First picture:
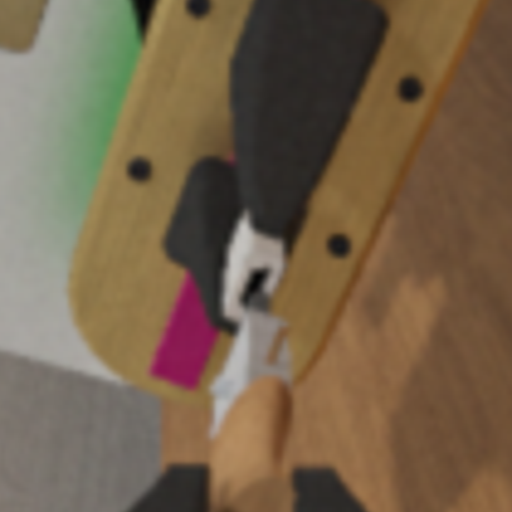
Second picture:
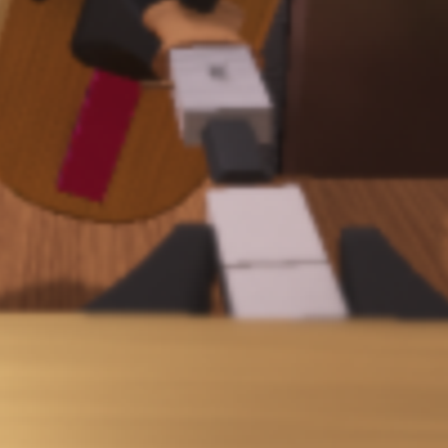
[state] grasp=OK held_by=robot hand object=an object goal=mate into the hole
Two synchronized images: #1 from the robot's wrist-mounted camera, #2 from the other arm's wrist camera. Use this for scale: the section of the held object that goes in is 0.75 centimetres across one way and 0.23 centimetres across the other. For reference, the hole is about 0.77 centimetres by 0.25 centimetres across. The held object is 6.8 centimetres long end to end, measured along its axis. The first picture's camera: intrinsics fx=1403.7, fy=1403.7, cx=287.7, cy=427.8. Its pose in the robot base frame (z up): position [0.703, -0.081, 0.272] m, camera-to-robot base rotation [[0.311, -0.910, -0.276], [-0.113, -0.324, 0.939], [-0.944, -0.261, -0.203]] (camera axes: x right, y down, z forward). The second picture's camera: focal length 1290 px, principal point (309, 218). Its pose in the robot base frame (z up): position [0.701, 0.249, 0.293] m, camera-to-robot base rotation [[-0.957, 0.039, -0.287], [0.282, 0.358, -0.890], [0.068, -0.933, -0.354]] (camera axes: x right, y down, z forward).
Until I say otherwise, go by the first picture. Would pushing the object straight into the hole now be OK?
Yes. It's lined up and straight, so guide it straight in.

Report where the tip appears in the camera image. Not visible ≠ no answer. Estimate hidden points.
(253, 310)

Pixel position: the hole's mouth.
(253, 289)

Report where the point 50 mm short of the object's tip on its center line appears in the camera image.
(248, 467)

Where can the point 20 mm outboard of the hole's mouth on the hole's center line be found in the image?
(251, 337)

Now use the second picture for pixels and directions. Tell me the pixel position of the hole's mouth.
(253, 210)

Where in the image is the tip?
(243, 177)

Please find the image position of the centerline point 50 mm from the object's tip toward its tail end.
(204, 51)

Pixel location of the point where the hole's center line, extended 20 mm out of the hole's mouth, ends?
(234, 145)

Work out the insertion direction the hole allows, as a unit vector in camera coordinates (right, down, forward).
[0.16, 0.42, -0.89]

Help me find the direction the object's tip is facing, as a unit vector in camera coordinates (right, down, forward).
[0.17, 0.42, -0.89]

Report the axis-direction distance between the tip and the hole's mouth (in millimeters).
9.4 mm

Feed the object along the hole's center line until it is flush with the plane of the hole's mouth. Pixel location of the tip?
(253, 210)

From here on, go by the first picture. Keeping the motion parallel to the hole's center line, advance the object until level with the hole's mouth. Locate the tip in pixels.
(253, 289)

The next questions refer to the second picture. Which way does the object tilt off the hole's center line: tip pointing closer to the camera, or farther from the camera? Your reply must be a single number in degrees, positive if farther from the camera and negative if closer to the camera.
0
